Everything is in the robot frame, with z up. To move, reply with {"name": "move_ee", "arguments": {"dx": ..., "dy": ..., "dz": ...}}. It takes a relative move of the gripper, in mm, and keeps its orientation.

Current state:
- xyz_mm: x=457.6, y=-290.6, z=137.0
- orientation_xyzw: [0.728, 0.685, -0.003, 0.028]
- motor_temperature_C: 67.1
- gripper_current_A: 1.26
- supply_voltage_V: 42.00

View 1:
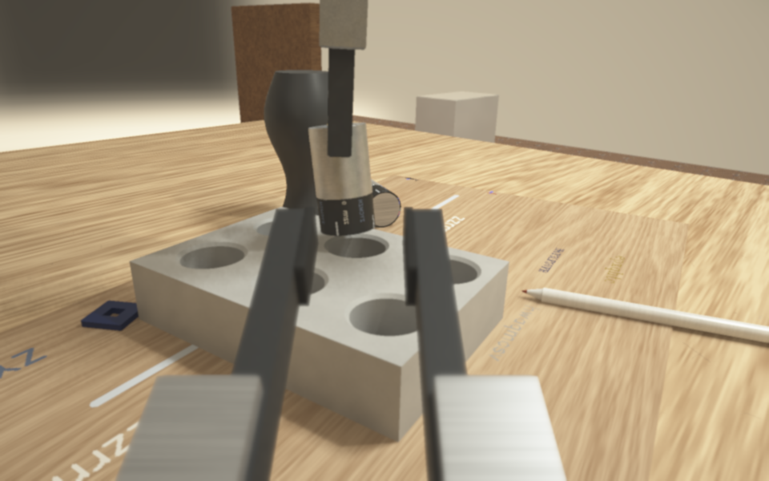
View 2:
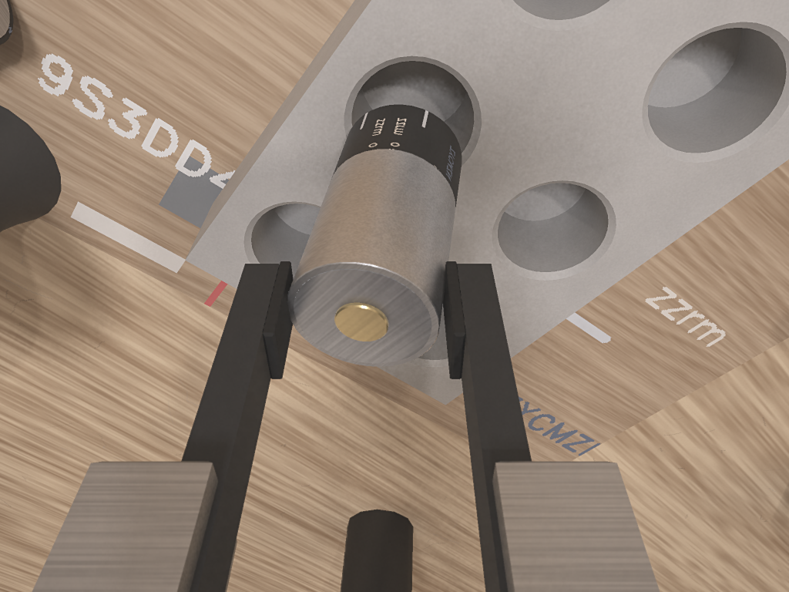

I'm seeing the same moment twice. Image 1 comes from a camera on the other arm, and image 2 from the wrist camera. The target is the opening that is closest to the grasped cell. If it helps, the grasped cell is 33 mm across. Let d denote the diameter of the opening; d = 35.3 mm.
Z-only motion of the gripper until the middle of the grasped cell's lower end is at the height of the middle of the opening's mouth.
{"name": "move_ee", "arguments": {"dx": 0.0, "dy": 0.0, "dz": -9.7}}
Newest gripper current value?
1.26 A
